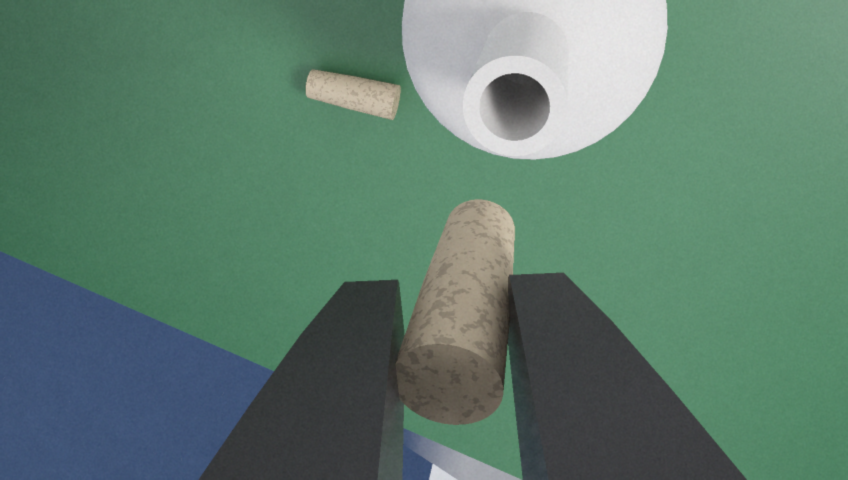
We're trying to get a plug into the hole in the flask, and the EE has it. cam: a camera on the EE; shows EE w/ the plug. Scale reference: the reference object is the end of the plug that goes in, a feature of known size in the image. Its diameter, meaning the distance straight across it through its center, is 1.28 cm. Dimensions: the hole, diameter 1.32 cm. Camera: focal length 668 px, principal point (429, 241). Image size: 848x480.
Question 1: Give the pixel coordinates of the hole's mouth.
(514, 107)
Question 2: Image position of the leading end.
(480, 229)
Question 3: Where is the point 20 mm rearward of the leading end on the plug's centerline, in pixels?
(463, 307)
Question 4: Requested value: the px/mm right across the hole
5.4
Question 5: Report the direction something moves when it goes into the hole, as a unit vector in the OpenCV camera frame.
[0.18, -0.51, 0.84]
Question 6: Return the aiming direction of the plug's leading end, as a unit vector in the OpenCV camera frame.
[0.18, -0.56, 0.81]
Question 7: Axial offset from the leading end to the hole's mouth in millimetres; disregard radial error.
27.4 mm
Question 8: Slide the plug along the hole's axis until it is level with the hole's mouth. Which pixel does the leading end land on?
(496, 160)
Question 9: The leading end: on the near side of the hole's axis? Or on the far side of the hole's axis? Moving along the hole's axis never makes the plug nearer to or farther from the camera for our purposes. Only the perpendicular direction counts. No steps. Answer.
far side
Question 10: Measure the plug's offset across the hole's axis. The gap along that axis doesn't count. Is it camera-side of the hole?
No.
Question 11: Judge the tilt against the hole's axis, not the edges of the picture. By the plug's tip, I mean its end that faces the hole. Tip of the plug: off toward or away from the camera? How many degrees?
Toward, 3°
